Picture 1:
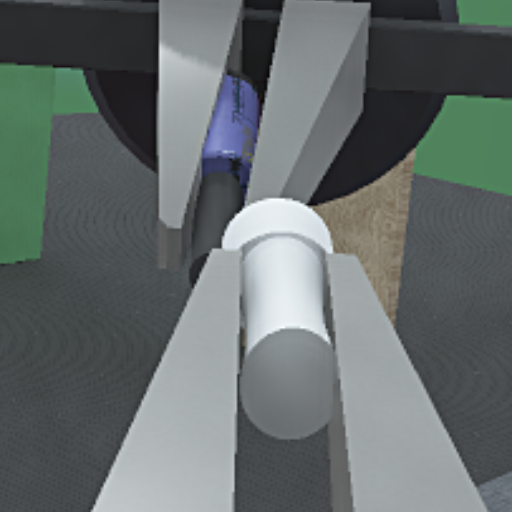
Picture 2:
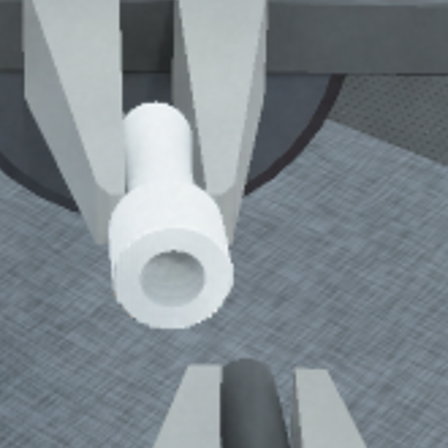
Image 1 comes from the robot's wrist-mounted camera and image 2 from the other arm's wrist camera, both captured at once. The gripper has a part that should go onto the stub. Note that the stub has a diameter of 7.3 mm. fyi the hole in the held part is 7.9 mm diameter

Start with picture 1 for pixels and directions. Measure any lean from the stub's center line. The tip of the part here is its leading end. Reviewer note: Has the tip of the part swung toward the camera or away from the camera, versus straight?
The tip has swung 5° away from the camera.

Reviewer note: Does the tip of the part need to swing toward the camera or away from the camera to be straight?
The tip needs to swing 5° toward the camera.

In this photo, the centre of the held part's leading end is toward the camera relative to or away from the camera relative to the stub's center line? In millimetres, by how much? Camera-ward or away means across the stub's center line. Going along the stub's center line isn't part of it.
9.0 mm toward

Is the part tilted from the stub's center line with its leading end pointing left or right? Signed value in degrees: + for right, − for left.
-1

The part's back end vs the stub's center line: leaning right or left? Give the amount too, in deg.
1° right
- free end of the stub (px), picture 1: (214, 275)
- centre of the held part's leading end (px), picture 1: (276, 249)
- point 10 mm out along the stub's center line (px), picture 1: (212, 310)
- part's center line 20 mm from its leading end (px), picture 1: (283, 313)
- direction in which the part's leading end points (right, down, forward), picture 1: [-0.03, -0.28, 0.96]
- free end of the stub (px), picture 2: (244, 386)
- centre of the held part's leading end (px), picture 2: (172, 279)
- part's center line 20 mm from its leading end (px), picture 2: (162, 202)
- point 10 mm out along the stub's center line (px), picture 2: (236, 345)
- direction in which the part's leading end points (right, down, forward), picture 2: [0.09, 0.45, -0.89]
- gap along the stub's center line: 9.5 mm
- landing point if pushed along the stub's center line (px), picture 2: (177, 315)
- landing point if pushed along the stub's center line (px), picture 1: (275, 218)

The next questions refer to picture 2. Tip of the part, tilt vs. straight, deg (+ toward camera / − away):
-5°
